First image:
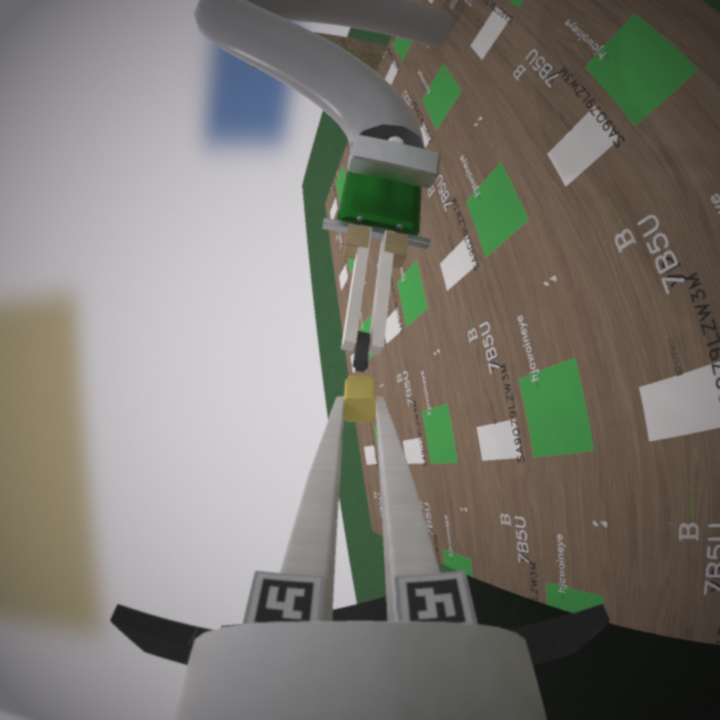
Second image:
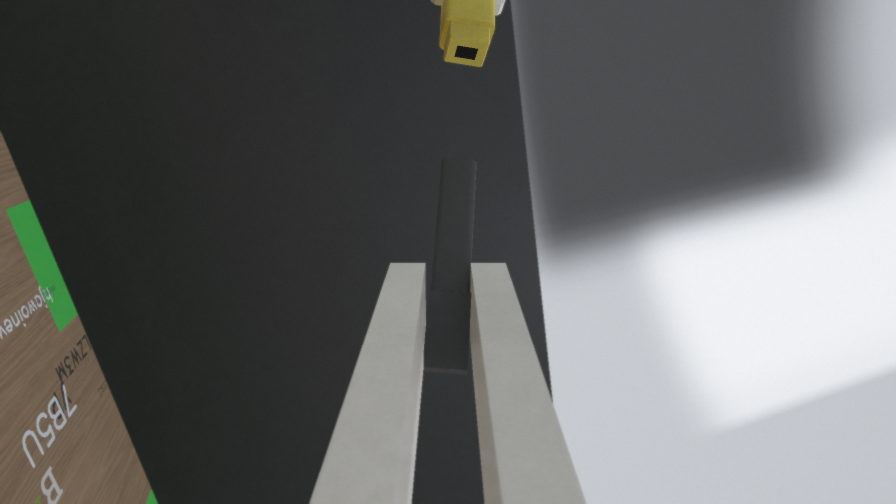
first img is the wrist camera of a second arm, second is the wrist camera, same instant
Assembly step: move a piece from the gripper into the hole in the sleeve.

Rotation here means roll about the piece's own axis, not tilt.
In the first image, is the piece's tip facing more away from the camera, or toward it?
toward
